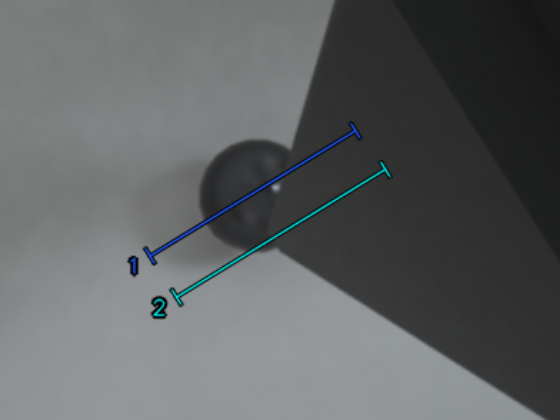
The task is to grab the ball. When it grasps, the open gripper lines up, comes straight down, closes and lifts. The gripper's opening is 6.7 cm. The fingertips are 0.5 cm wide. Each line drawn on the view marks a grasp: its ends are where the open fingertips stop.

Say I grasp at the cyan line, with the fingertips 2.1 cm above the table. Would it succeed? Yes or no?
No
